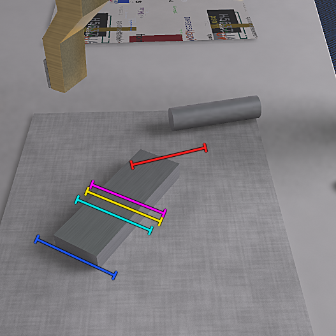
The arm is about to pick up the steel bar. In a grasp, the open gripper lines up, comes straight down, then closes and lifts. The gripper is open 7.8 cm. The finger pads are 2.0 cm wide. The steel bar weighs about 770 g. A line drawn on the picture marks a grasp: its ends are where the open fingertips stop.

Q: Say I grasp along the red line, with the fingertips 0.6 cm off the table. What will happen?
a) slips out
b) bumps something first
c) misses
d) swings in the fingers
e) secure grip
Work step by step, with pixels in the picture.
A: Open fingertips: (131, 164) and (205, 147)
Way in: a finger hits the steel bar at (132, 162).
Answer: b
